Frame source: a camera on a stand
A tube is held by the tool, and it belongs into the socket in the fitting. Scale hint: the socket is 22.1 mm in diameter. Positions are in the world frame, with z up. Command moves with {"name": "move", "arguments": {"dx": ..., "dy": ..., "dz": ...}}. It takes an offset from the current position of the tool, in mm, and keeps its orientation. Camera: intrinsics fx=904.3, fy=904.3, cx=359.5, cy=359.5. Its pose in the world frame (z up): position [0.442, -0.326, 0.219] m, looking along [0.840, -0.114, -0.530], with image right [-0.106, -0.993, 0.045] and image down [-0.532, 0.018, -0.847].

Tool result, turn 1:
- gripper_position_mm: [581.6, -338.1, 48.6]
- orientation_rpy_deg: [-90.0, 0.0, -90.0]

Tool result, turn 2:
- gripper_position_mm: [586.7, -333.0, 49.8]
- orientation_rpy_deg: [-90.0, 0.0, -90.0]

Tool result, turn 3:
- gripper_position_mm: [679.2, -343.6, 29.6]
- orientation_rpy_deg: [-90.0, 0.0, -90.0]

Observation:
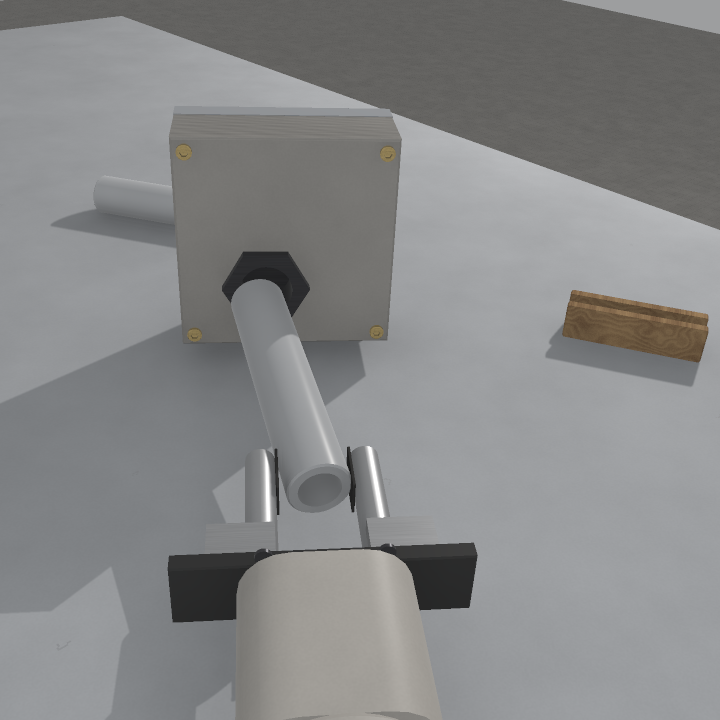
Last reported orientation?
[-90.0, 0.0, -90.0]
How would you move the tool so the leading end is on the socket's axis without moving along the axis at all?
{"name": "move", "arguments": {"dx": 0.0, "dy": -3.8, "dz": -0.4}}
